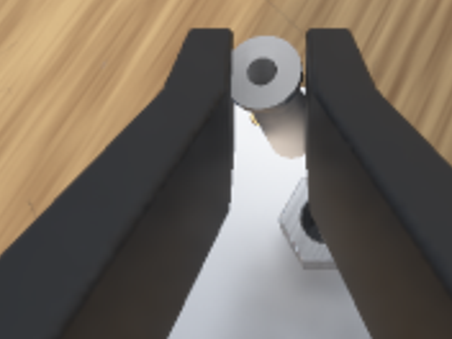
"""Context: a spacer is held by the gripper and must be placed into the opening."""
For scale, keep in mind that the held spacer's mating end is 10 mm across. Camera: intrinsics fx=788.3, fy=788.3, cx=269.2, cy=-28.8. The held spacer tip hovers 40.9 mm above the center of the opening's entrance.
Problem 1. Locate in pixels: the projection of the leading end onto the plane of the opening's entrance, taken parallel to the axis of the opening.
[299, 196]

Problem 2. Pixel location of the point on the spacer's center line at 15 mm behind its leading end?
[278, 104]

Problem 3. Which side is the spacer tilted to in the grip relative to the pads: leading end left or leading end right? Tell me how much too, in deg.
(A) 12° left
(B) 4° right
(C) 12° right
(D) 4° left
C

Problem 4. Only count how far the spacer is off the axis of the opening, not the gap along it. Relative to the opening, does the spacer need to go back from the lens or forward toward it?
Forward toward the lens, 5.5 mm.

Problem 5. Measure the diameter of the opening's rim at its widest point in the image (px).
50 px

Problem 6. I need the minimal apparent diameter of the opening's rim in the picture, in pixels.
48 px

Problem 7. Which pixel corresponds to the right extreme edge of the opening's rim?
[350, 216]

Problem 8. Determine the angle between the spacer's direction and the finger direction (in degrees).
54°

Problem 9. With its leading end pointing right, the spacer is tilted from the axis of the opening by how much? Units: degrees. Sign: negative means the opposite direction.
8

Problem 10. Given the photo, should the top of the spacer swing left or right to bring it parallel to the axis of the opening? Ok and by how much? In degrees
right, 8°

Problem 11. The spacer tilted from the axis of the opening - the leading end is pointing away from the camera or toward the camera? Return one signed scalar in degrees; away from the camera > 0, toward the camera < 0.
0

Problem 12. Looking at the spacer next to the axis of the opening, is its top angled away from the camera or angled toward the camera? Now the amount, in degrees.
0°

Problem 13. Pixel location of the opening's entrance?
[325, 217]

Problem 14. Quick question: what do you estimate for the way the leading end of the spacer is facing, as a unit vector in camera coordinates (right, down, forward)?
[0.21, 0.53, 0.82]

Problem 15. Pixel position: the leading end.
[293, 134]

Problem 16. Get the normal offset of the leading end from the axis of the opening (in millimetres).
8.0 mm
